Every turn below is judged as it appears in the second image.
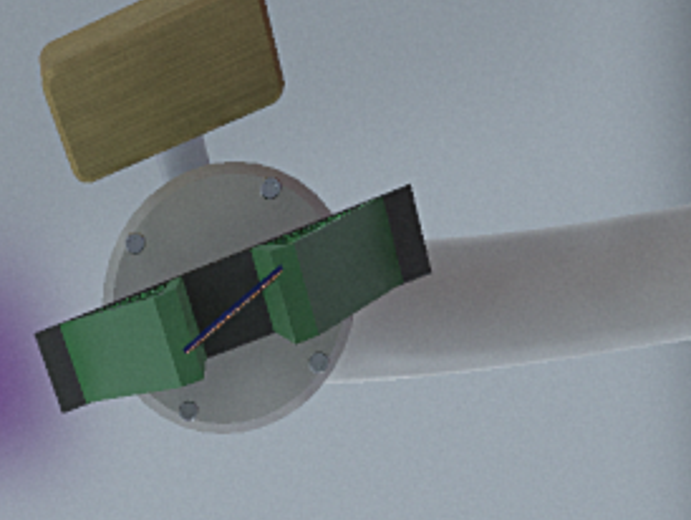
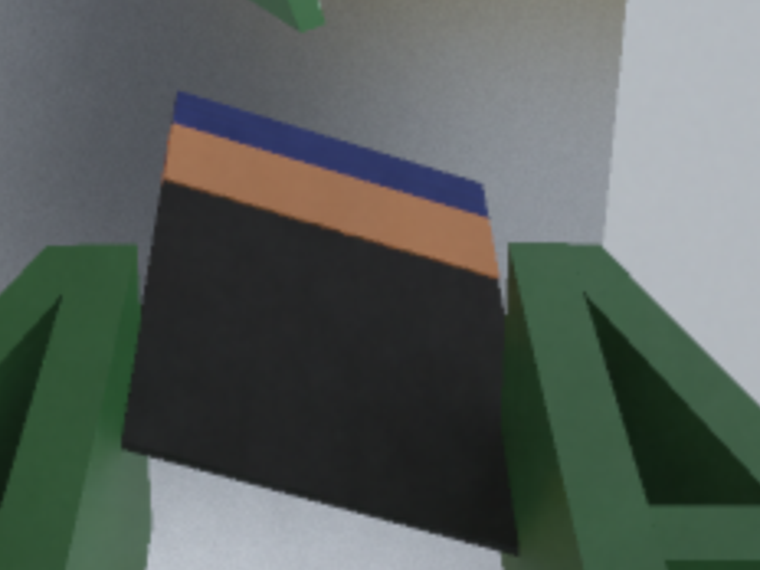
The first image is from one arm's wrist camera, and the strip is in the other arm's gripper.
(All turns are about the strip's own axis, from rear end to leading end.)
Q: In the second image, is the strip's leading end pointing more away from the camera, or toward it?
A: Away

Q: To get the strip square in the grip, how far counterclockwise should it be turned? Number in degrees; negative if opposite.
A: +20
